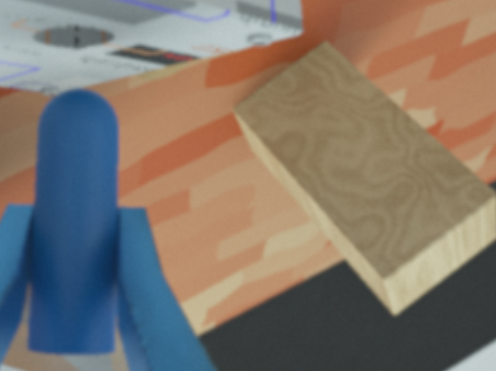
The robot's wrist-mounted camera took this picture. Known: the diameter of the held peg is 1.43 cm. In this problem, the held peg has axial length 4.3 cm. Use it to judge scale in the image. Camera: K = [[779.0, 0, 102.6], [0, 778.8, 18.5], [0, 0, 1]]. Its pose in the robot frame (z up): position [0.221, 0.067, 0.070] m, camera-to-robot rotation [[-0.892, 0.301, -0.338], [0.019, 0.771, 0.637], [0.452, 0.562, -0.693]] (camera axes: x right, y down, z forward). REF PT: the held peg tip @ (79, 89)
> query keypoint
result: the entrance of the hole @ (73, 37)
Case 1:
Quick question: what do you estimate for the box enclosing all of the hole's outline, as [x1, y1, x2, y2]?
[32, 26, 114, 47]
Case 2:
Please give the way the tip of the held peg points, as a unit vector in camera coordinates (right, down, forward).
[0.02, -0.96, 0.28]
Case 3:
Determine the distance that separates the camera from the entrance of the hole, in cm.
13.9 cm
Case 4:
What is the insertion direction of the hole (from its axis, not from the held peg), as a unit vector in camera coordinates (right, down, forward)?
[-0.01, -0.96, 0.28]
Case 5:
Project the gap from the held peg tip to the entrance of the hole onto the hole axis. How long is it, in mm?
9.0 mm
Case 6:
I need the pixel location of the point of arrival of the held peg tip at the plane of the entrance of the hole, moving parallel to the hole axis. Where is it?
(79, 40)
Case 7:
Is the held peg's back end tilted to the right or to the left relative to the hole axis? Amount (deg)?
2° left
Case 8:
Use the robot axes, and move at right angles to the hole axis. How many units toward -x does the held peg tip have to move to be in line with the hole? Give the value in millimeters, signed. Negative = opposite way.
-1.3
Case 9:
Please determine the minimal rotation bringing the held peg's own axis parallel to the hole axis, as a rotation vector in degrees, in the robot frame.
[0, -2, 1]
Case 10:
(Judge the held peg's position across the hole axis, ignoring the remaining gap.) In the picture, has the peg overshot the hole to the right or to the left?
It has overshot to the right.
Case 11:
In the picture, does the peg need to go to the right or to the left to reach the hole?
It needs to go to the left.
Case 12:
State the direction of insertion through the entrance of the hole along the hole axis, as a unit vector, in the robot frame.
[-0.37, -0.56, -0.74]
